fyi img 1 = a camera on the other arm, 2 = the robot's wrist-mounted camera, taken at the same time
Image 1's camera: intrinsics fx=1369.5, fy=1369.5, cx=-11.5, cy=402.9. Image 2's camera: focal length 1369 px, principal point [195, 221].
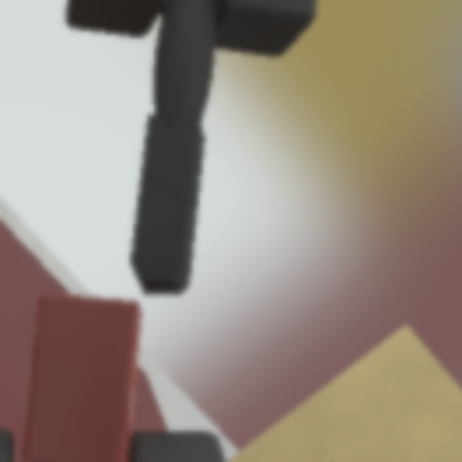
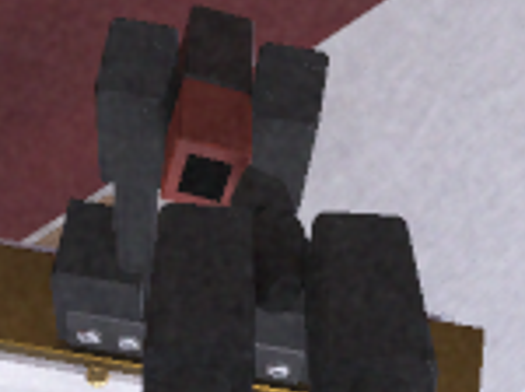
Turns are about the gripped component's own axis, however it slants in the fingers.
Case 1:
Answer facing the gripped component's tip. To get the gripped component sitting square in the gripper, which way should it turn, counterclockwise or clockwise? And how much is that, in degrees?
23° clockwise

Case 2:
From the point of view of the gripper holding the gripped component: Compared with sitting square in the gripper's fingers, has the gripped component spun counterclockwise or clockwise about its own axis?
Clockwise

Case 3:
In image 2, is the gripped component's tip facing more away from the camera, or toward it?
Away

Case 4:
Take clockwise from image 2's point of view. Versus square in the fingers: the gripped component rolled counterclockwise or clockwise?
Clockwise

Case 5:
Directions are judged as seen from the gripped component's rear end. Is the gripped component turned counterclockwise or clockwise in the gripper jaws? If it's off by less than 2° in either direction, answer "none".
Clockwise
